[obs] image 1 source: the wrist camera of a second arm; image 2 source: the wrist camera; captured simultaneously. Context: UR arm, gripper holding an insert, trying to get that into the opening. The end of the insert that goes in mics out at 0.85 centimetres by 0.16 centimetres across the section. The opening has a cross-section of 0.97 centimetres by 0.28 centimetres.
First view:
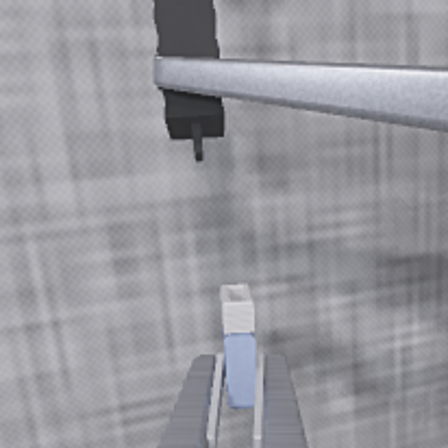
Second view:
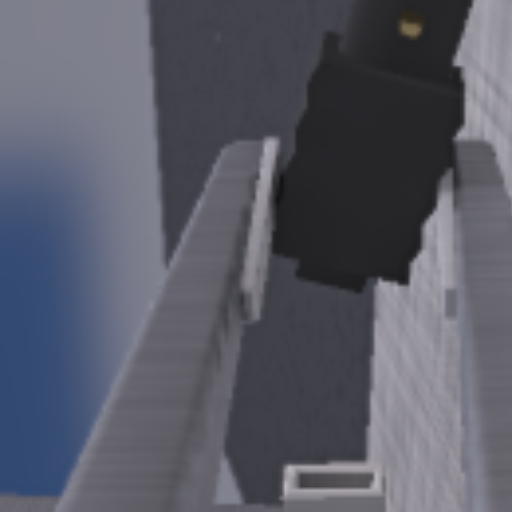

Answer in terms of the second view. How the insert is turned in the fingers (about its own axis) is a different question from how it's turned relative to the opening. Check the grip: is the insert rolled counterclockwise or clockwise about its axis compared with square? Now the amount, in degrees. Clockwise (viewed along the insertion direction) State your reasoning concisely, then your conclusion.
Across its tip, its midline runs from [296, 275] to [360, 290]
Square in the fingers, that would run from [296, 274] to [360, 290]
So it's rolled about 0°
Answer: 0°
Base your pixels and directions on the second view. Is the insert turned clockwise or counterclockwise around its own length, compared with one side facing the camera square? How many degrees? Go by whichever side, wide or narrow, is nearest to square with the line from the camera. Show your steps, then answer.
Across its tip, its midline runs from [296, 275] to [360, 290]
Square to the camera, that would run from [296, 273] to [360, 291]
So it's rolled about 5° counterclockwise
Answer: 5° counterclockwise
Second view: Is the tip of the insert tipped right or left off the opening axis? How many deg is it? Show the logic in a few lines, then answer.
Tip at [328, 282]
30 mm back along its center line: [394, 62]
If it were straight, that would be at [315, 56]
The difference has a component of 78.9 px right
At about 9.06 px/mm, that's 78.9 / 9.06 = 8.7 mm
Its tail end leans asin(8.7 / 30) = 17° that way, so its tip points left
Answer: 17° left
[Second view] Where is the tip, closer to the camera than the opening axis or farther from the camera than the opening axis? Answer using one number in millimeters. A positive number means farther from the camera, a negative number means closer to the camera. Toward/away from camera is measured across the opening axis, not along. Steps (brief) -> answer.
The second view: tip at [328, 282], opening at [335, 478]
The first view: tip at [199, 157], opening at [236, 292]
Let g be the gap along the axis, d the offset away from the second view's camera, and s the offset to the right in the second view
s ≈ 0.6 mm
In the second view it looks 23.4 mm out along the axis: 0.74 g + 0.68 d = 23.4
In the first view it looks -5.7 mm across the axis (right is positive): -0.99 d - 0.13 s = -5.7
Solving: g = 26.4 mm, d = 5.7 mm
Answer: 5.7
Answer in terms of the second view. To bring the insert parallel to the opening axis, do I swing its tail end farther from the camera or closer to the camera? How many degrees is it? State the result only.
1° closer
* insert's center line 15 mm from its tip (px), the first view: [190, 72]
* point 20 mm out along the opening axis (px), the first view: [231, 192]
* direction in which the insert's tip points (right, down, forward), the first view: [0.09, 0.99, 0.14]
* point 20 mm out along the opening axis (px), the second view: [327, 353]
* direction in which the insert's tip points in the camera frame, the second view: [-0.28, 0.86, 0.44]
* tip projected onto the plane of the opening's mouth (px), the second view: [338, 448]
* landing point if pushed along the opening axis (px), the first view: [208, 294]
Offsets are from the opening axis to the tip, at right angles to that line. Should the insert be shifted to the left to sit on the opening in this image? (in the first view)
No
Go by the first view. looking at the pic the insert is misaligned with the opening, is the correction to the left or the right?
to the right
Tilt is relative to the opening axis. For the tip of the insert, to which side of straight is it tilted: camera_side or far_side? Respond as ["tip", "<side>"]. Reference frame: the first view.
["tip", "camera_side"]
